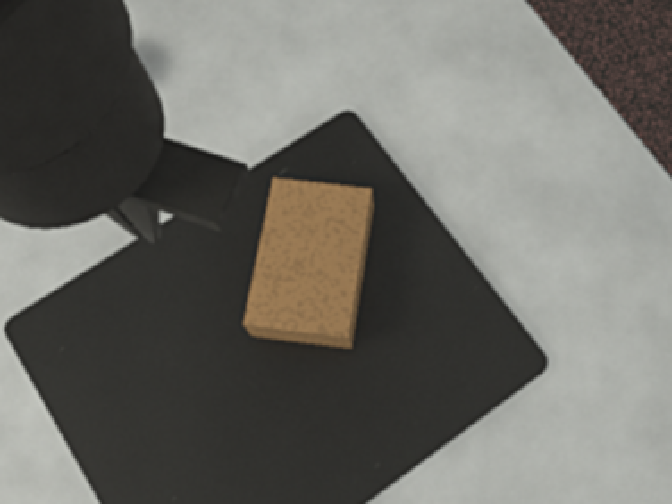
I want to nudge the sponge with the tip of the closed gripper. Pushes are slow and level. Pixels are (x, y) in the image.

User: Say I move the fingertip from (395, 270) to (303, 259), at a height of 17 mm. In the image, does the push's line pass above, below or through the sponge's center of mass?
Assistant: Through it

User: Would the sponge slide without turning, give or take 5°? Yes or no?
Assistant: Yes
